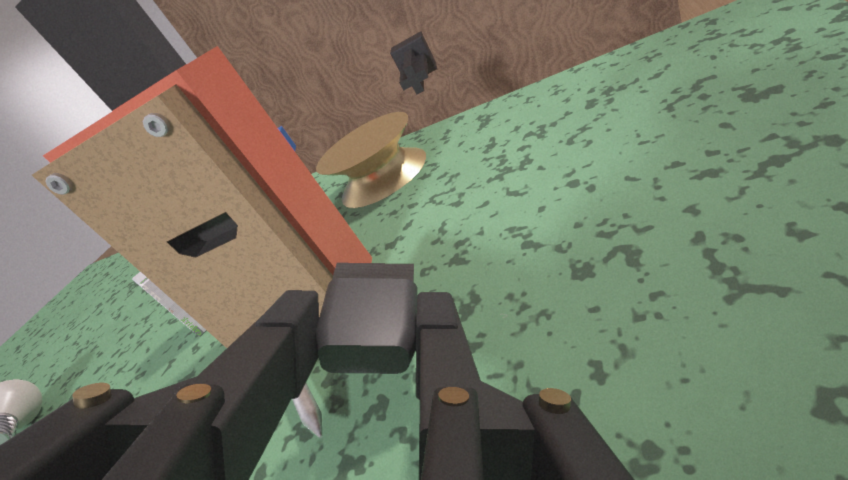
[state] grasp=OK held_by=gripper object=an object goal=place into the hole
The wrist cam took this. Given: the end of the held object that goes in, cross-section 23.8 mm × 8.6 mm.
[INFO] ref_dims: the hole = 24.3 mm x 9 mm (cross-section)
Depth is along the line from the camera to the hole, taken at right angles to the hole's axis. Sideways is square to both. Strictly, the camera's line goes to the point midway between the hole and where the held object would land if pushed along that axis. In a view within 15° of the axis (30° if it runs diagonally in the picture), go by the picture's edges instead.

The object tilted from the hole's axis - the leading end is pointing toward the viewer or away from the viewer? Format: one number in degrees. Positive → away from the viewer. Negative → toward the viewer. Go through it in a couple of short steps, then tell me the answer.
If it were straight, the object would be seen about 40° from end-on
It's seen about 40° from end-on
Its back end leans 40 - 40 = 0°
Final answer: 0

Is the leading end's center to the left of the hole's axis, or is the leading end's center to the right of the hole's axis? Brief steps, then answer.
Leading end at x=376, y=273, hole at x=205, y=237
Gap along the axis ≈ 5.4 mm
Pushed straight in, it lands at x=377, y=262
Its miss has a component of 168.9 px to the right
Scale that way ≈ 3.26 px/mm
Offset = 168.9 / 3.26 = 51.8 mm
Final answer: right

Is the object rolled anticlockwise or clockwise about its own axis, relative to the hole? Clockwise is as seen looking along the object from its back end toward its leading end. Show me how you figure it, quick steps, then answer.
Across its leading end, its midline runs from x=338, y=272 to x=414, y=273
Matched to the hole, that would run from x=344, y=286 to x=409, y=259
So it's rolled about 28° clockwise
Final answer: clockwise

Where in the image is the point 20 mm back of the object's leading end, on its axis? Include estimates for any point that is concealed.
x=369, y=319

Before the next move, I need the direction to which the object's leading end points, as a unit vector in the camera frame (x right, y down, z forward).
[0.00, -0.58, 0.82]

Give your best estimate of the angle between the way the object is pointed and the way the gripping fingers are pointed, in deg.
24 degrees

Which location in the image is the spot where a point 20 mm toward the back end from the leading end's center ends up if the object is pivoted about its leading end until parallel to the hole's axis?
x=369, y=319

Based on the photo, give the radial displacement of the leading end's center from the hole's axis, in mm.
53.8 mm
